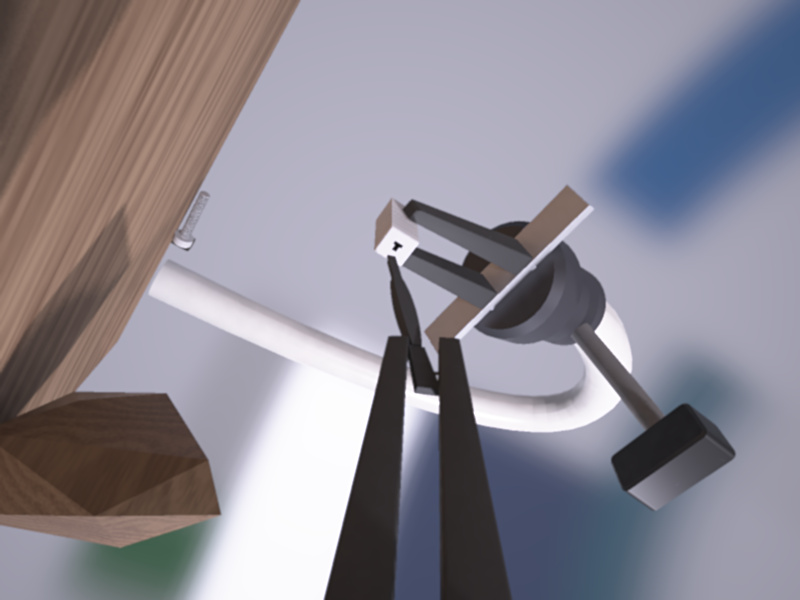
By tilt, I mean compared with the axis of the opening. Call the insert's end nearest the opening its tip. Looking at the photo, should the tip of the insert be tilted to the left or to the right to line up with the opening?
To the right.
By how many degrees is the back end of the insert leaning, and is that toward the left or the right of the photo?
9°, toward the right.
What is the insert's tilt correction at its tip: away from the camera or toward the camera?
The tip needs 6° away from the camera.
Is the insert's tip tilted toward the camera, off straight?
Yes.
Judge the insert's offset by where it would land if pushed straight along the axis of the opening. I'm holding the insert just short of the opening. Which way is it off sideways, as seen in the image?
Left.
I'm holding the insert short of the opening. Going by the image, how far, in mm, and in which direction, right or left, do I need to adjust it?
2.8 mm, right
